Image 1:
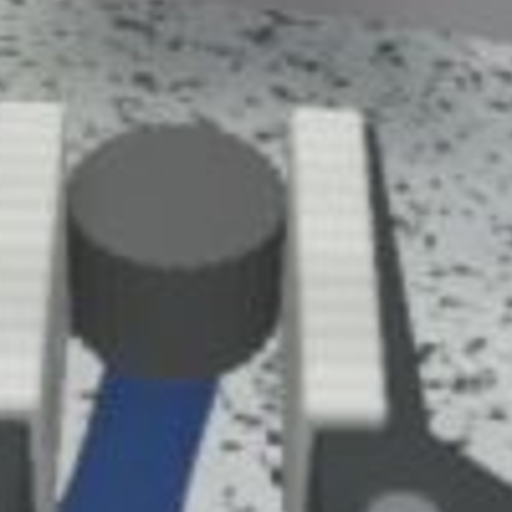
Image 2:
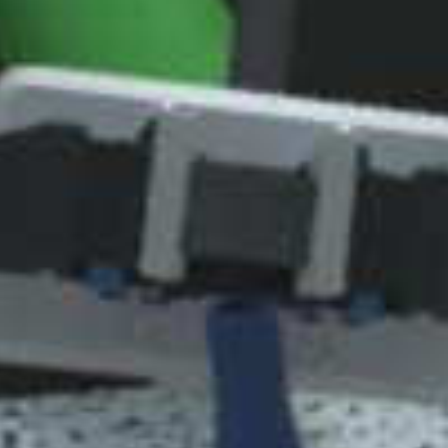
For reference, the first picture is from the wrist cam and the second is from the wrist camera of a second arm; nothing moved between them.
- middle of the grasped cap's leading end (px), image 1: [174, 308]
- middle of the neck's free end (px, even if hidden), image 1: [171, 341]
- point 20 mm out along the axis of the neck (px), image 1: [232, 131]
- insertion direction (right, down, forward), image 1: [-0.26, 0.85, 0.45]
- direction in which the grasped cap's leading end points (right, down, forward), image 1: [-0.03, 0.71, 0.71]
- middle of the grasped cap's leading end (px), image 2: [243, 261]
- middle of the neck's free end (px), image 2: [240, 306]
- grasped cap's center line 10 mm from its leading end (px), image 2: [252, 189]
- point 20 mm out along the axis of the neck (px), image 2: [222, 164]
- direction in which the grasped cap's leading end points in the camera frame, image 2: [-0.11, 0.99, -0.05]
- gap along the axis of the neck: 5.3 mm
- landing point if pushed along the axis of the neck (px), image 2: [248, 297]
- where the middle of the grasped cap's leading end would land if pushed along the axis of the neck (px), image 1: [158, 362]

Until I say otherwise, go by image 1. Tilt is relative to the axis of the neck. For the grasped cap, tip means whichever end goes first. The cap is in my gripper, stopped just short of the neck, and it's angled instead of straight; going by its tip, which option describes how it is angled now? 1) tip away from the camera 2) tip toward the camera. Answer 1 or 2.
1

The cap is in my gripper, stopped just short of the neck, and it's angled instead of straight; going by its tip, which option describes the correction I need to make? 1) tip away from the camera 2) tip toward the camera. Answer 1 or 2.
2

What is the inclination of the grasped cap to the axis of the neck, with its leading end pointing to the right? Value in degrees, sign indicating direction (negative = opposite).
11

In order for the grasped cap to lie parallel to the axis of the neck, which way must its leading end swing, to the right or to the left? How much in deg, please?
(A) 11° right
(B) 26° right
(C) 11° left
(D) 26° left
C

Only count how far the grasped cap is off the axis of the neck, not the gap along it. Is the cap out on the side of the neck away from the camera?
No

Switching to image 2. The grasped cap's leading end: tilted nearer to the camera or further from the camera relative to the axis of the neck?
nearer

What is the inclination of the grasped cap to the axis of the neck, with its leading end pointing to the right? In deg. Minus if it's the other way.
-14

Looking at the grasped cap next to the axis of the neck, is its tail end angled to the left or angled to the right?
right
